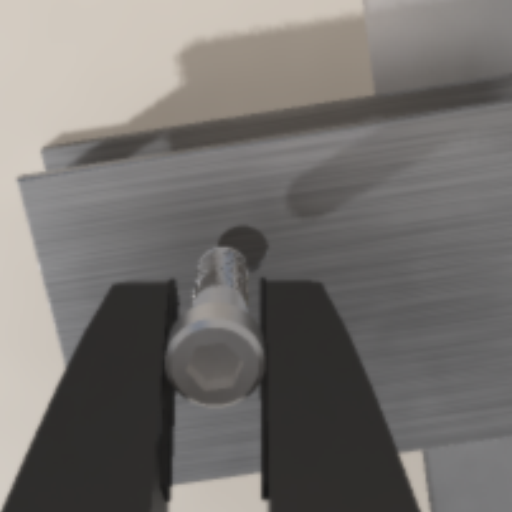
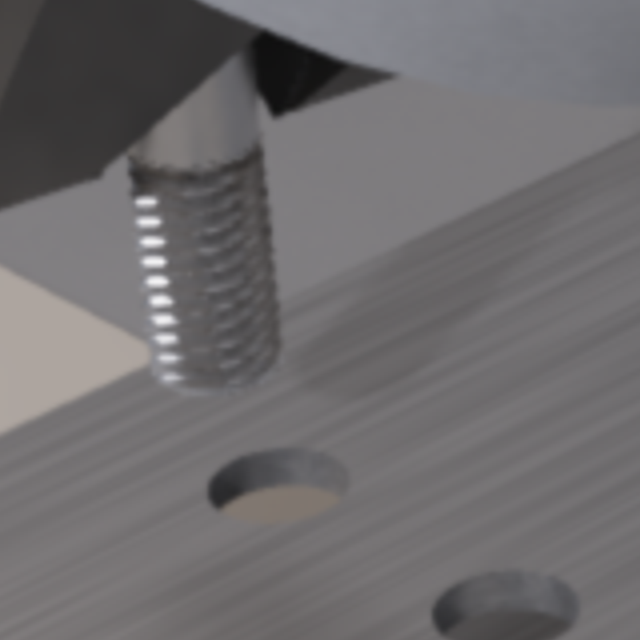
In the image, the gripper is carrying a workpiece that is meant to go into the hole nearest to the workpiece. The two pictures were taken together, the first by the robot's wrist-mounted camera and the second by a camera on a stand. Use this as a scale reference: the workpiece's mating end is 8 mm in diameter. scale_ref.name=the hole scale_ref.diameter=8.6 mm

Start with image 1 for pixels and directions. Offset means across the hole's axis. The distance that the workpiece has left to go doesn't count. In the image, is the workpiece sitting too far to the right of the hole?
No

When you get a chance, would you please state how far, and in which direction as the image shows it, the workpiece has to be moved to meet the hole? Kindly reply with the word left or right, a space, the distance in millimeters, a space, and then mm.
right 3.0 mm

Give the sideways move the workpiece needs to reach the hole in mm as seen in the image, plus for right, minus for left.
+3.0 mm
